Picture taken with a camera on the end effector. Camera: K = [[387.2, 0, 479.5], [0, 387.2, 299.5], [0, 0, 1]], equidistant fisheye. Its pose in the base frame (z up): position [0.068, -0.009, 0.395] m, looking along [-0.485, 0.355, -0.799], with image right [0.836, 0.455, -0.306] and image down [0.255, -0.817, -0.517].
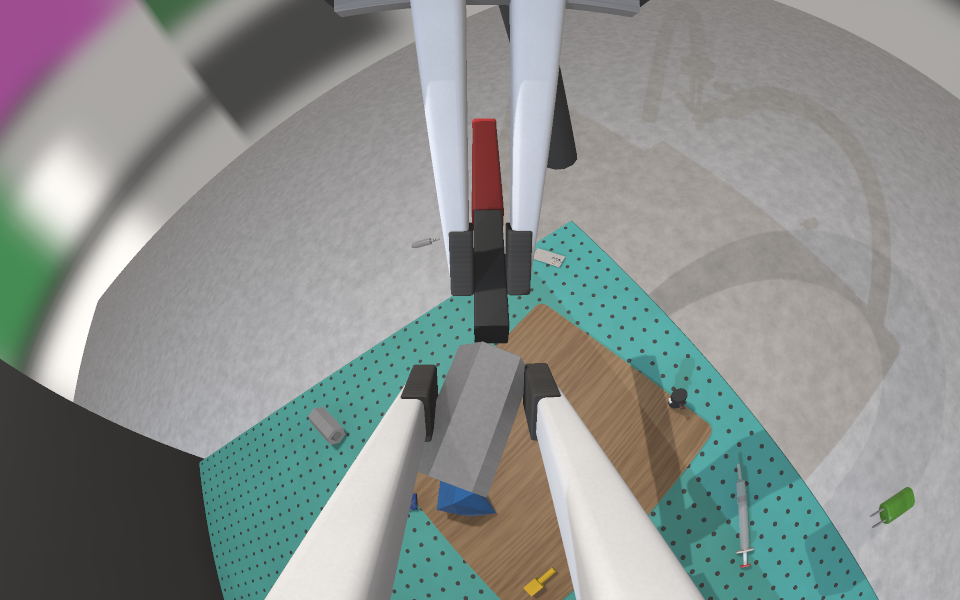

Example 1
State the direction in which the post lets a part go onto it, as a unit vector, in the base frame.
[-0.50, 0.86, -0.05]
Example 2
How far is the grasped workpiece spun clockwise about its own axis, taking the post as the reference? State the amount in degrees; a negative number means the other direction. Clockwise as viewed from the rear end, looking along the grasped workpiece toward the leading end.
-19
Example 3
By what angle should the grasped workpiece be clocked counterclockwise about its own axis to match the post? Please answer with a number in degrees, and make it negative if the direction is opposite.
-19
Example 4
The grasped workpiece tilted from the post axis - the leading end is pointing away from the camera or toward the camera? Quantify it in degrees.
toward, 6°
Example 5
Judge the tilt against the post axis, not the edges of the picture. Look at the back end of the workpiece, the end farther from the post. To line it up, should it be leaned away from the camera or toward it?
Toward it
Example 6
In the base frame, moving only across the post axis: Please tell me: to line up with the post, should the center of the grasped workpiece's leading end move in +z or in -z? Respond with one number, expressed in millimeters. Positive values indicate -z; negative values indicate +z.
-5
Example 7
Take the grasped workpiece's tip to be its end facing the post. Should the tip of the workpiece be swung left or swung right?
It should be swung left.
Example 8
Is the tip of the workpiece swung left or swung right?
It's swung right.
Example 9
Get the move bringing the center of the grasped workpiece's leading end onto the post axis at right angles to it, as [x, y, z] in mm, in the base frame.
[0.1, 0.4, 4.9]
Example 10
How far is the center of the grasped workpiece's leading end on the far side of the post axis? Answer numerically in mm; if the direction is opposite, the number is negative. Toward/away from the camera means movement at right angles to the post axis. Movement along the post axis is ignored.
5
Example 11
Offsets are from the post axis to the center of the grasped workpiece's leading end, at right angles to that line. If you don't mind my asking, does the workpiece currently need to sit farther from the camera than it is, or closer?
closer
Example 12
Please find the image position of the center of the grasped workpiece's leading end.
[495, 359]
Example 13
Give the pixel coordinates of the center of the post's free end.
[491, 334]
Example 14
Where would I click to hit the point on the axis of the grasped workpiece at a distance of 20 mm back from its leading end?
[476, 409]
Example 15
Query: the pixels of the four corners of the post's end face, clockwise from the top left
[473, 325], [509, 325], [507, 343], [474, 343]
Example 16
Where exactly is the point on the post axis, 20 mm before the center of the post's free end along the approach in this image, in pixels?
[492, 384]
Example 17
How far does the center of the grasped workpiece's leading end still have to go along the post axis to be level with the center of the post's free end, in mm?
8 mm
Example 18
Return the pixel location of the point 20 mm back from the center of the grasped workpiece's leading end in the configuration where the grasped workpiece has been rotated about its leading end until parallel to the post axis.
[496, 410]
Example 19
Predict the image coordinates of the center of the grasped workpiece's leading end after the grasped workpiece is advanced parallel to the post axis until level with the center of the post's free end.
[494, 341]
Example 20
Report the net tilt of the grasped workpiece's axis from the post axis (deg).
22°
